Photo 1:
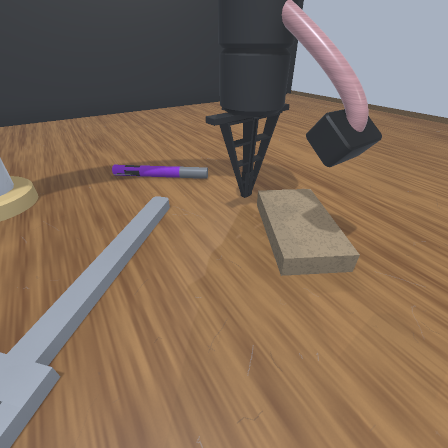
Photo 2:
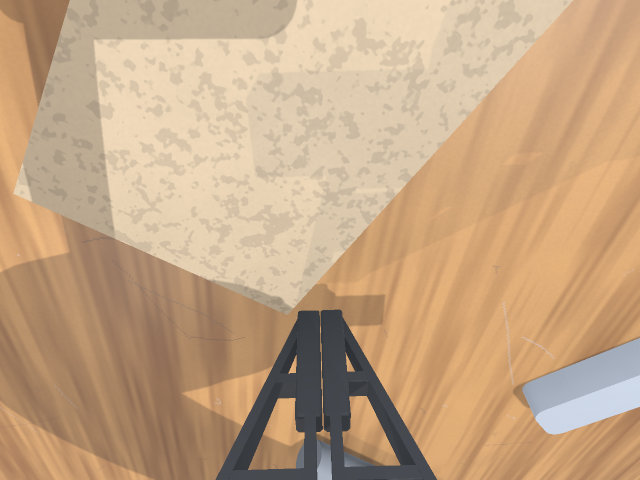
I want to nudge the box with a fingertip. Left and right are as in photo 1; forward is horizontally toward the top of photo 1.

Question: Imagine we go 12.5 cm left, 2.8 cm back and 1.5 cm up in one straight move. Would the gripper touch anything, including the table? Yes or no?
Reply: No
